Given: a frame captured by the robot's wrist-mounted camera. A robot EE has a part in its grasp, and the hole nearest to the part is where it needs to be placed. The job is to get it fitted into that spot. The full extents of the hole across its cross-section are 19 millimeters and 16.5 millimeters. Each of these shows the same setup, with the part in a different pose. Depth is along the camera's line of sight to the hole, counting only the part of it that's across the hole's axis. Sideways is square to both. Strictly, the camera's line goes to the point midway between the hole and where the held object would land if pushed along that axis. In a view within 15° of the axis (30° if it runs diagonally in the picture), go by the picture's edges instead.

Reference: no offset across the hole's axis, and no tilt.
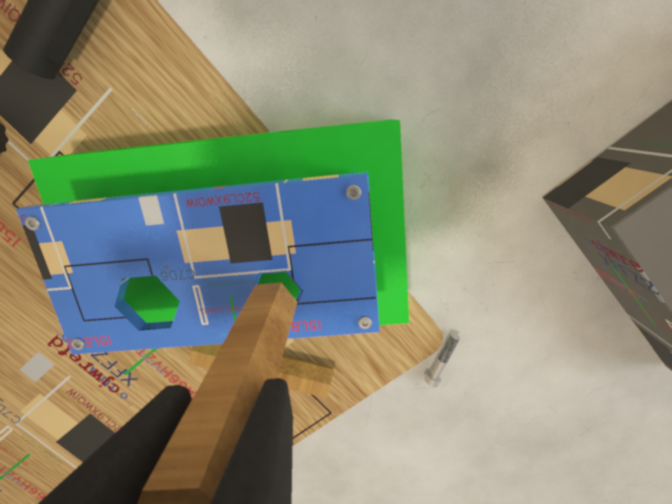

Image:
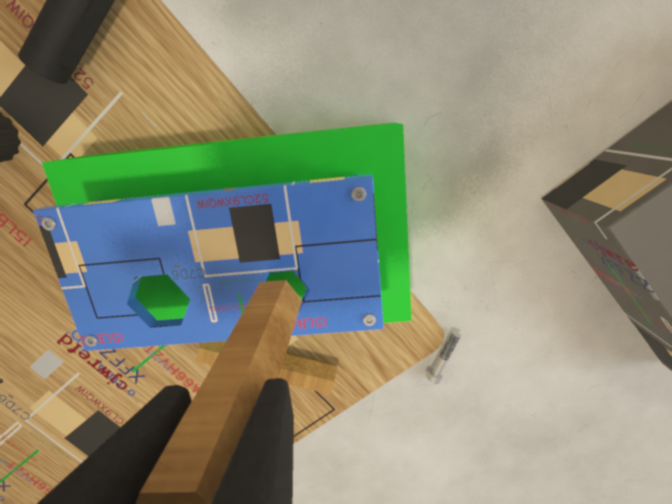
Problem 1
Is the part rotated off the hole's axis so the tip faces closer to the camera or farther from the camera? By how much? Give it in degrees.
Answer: closer, 1.7°
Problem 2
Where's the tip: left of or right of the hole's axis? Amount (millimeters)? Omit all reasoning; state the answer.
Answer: left, 1.1 mm
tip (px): (276, 301)

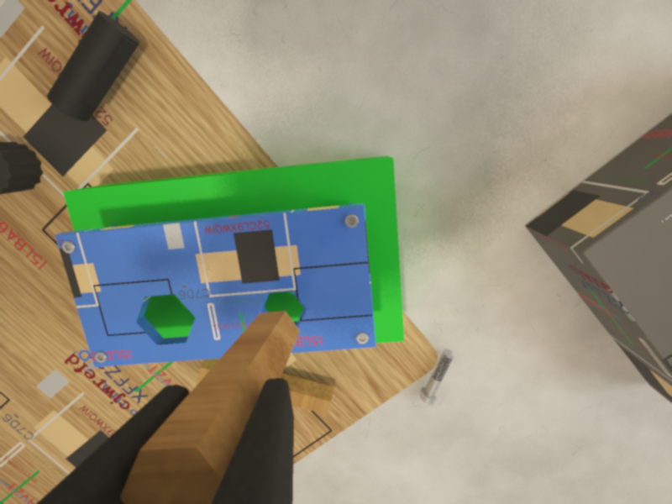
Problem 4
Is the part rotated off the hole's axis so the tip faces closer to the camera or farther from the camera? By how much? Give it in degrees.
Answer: farther, 7.7°
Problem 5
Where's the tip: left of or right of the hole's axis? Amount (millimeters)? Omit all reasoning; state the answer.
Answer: right, 0.7 mm
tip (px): (275, 333)

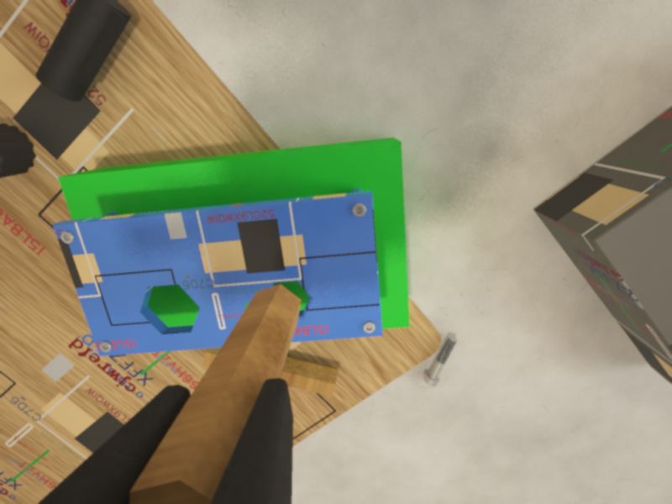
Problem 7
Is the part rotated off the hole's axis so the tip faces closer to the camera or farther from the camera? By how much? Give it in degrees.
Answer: farther, 0.7°
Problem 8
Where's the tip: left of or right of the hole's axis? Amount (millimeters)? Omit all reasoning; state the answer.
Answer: left, 3.1 mm
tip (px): (277, 307)
